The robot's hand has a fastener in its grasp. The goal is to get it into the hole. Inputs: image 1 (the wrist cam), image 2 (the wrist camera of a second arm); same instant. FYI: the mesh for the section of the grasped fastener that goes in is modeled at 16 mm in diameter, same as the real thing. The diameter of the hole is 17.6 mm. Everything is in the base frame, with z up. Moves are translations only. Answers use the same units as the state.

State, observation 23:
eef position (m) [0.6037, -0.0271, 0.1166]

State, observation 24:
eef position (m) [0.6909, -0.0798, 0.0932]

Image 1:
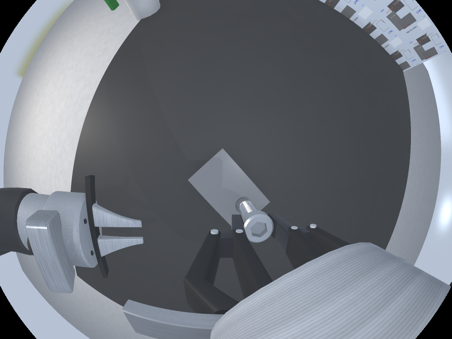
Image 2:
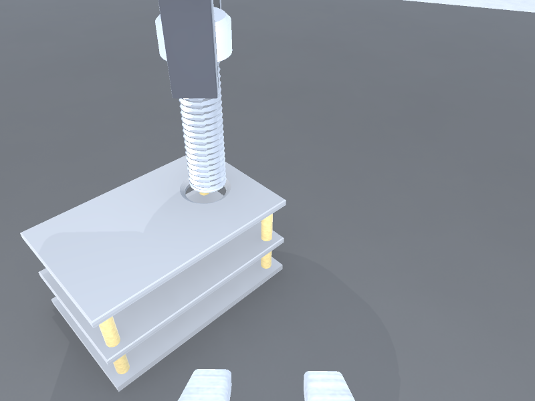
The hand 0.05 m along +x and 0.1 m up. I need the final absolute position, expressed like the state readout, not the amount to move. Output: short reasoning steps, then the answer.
Now at [0.6909, -0.0798, 0.0932]
Move by [0.0500, 0.0000, 0.1000]
x: 0.6909 + 0.0500 = 0.7409
y: -0.0798 + 0.0000 = -0.0798
z: 0.0932 + 0.1000 = 0.1932
So: [0.7409, -0.0798, 0.1932]
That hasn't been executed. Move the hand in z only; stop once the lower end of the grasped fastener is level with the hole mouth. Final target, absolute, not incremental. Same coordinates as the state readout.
[0.6909, -0.0798, 0.0918]
